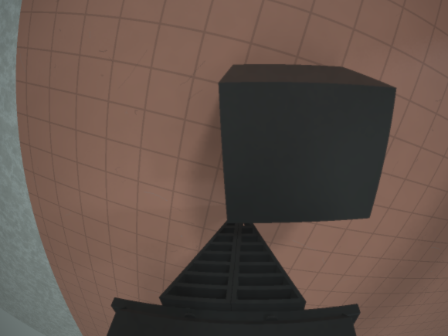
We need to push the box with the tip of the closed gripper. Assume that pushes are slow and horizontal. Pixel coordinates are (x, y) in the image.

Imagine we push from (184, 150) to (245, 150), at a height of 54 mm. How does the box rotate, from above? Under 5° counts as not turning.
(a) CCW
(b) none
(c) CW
b
